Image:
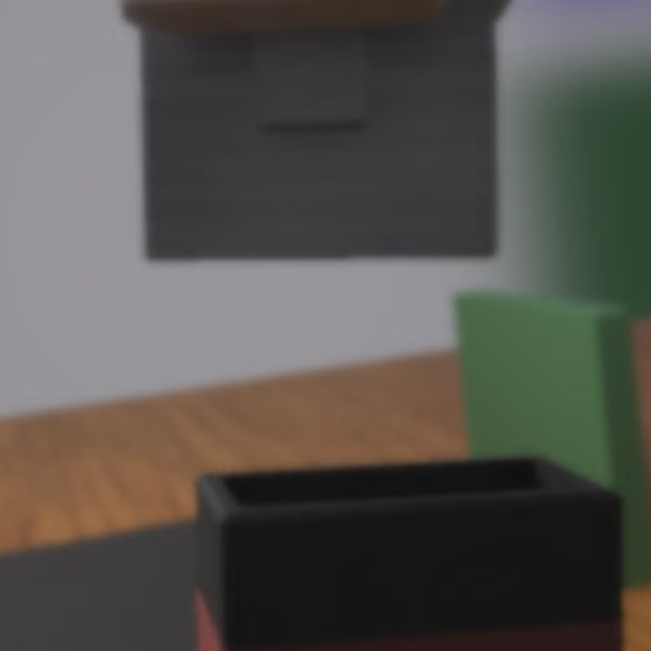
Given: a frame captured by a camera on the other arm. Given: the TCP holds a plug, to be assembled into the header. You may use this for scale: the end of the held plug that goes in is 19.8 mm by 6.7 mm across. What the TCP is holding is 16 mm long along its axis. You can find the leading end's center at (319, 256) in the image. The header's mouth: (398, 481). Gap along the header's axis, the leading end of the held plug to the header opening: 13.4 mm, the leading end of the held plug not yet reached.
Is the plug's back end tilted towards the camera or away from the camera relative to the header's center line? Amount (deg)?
Towards, 0.4°

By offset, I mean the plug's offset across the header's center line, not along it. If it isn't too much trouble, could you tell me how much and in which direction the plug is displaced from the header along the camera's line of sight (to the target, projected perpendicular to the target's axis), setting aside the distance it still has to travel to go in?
1 mm toward the camera

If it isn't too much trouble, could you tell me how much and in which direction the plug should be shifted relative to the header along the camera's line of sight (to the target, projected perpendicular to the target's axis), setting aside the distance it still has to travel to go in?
1 mm away from the camera

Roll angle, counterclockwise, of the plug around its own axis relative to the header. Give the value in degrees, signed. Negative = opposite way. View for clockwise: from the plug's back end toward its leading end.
-19.0
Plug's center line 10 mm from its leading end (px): (316, 84)
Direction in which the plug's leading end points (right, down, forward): [0.02, 1.00, 0.03]
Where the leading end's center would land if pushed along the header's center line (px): (323, 485)
